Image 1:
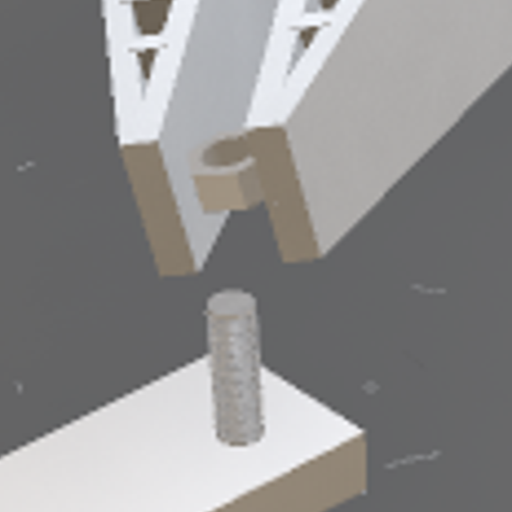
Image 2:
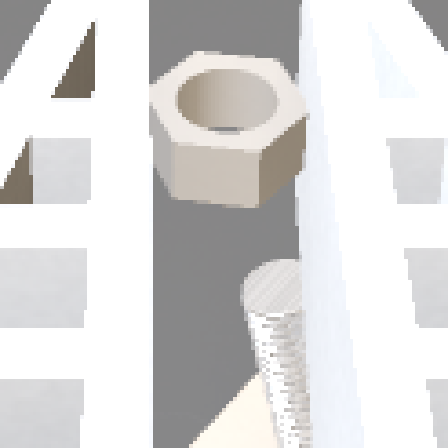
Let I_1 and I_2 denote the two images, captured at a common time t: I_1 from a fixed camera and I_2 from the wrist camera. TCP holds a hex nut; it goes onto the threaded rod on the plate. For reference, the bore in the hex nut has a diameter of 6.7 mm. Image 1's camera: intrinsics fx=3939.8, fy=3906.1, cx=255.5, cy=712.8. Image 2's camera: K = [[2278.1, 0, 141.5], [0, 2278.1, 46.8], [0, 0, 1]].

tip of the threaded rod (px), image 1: (230, 303)
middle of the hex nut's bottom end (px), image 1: (240, 189)
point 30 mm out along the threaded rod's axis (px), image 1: (215, 78)
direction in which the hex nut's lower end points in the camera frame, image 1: [0.25, 0.78, 0.58]
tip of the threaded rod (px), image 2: (281, 285)
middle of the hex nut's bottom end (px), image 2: (225, 159)
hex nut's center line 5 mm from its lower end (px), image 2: (227, 101)
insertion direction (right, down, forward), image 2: [0.20, 0.77, 0.60]
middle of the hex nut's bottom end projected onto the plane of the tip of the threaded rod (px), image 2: (261, 309)
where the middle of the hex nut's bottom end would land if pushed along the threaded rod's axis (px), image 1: (247, 294)
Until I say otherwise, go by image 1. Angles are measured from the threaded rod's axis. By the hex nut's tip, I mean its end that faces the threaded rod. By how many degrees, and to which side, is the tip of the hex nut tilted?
11° to the right
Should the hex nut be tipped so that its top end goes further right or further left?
right
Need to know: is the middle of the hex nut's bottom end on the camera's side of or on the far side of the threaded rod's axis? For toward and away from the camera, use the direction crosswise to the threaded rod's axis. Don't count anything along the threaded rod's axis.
far side
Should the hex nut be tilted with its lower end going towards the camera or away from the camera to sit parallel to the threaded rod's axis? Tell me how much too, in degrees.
3 deg away
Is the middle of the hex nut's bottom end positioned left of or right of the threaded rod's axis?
right
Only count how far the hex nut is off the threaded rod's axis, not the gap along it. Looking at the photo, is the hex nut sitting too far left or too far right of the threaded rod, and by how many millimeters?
Too far right, 2 mm
